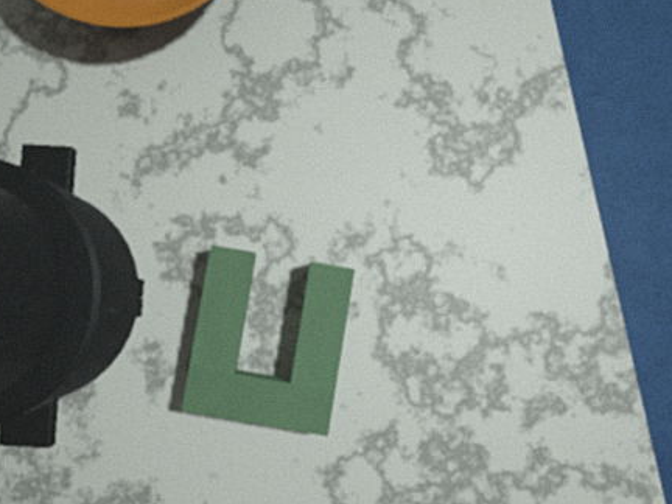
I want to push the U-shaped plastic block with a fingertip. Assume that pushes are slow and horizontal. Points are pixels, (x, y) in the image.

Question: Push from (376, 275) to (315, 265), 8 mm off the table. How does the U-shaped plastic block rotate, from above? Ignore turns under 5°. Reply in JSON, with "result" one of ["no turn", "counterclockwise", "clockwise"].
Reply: {"result": "counterclockwise"}
